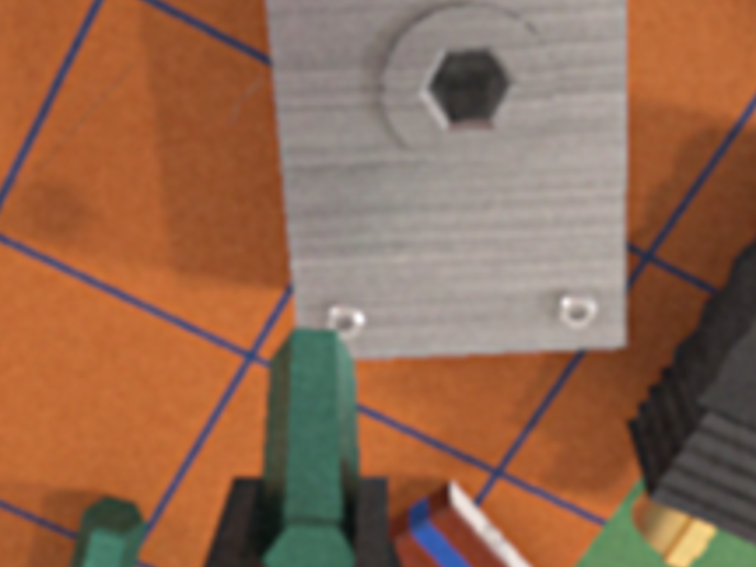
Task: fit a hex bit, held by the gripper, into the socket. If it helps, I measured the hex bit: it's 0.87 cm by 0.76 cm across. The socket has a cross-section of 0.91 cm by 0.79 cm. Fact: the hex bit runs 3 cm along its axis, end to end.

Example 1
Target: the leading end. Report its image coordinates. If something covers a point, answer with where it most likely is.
(312, 358)
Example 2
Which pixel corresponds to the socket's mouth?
(469, 89)
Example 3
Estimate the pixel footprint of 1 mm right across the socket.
9.5
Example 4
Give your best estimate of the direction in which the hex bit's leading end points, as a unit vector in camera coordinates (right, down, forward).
[-0.06, -0.33, 0.94]
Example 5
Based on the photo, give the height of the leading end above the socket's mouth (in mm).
13.7 mm
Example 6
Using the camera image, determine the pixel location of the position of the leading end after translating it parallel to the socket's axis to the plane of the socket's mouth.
(320, 292)
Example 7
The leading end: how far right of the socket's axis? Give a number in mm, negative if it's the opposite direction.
-15.8
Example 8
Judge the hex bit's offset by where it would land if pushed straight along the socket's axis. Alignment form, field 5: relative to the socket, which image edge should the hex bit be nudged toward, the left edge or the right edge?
Right edge
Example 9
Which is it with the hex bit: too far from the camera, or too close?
Too far from the camera, 24.4 mm.
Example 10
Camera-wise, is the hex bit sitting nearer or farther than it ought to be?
farther
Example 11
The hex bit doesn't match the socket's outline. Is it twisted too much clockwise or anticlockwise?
clockwise
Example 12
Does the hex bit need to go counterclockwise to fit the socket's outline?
Yes
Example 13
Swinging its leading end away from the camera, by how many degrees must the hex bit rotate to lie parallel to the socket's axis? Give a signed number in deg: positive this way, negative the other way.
-1
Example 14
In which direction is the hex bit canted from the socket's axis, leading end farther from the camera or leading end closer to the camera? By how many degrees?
Farther, 1°
